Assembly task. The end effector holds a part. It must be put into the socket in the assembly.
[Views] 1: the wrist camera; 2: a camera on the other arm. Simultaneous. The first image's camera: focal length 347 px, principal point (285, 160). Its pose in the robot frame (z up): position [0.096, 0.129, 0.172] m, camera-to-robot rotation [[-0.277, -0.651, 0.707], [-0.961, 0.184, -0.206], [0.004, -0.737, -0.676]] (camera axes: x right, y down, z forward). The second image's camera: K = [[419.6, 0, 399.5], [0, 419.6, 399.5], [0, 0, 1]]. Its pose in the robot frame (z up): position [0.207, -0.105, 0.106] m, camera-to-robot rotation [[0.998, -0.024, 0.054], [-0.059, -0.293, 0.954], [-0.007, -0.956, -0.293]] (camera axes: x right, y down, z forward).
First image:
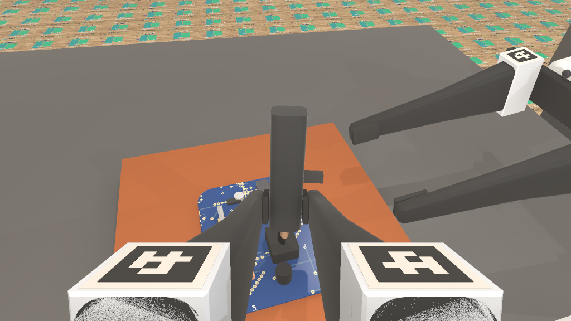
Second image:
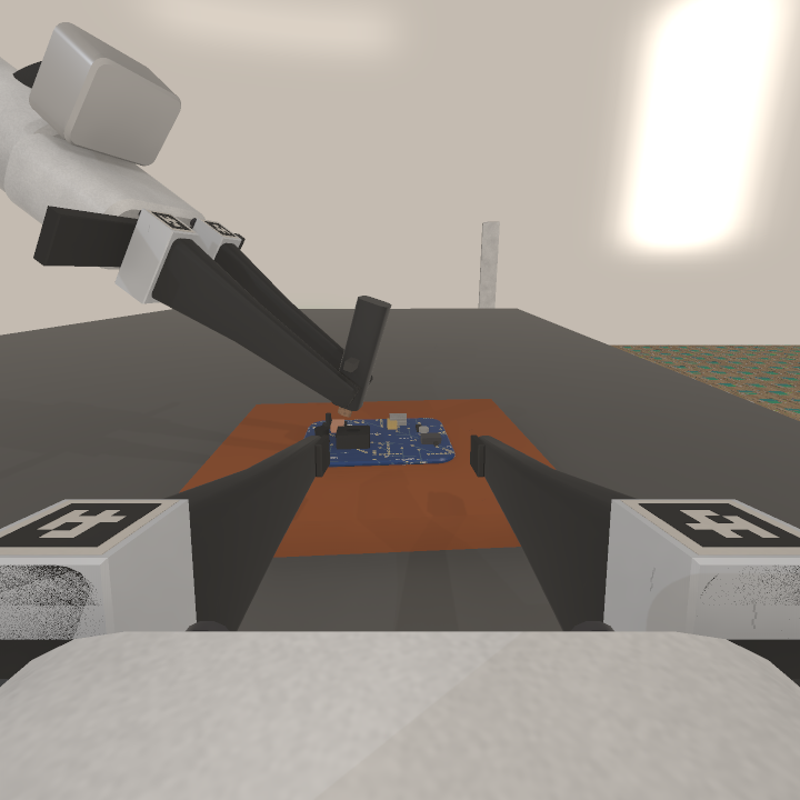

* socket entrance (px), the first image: (281, 238)
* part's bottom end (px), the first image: (284, 234)
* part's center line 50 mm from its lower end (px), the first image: (288, 135)
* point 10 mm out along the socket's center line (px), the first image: (281, 225)
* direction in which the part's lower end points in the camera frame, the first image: [-0.03, 0.91, 0.42]
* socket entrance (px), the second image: (353, 430)
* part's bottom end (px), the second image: (344, 414)
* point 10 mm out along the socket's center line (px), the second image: (352, 412)
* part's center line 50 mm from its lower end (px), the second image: (369, 322)
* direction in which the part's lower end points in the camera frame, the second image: [-0.29, 0.88, 0.37]
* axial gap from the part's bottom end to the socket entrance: 8.9 mm
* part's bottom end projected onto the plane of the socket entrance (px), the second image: (344, 430)
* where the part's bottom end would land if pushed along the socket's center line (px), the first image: (284, 245)
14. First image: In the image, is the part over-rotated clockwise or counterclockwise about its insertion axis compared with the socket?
clockwise
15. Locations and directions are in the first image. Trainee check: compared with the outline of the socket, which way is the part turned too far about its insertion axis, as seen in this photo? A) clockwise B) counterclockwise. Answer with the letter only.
A
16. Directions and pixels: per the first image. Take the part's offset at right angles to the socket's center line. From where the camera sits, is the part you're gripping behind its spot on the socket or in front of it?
In front
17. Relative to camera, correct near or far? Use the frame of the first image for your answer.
Far
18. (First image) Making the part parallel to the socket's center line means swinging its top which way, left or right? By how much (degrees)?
left, 2 degrees
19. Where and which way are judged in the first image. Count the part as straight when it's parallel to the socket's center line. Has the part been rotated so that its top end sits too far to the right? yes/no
yes
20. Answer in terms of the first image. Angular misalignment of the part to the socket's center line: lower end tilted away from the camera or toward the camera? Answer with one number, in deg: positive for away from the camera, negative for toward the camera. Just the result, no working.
-18
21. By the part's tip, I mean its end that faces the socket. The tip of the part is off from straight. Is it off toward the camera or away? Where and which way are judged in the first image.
toward
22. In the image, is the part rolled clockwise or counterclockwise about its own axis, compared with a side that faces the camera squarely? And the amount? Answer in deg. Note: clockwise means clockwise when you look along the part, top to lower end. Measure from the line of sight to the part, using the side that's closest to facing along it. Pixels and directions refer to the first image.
counterclockwise, 1 degree
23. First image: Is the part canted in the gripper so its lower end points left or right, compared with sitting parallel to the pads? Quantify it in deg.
left, 2 degrees
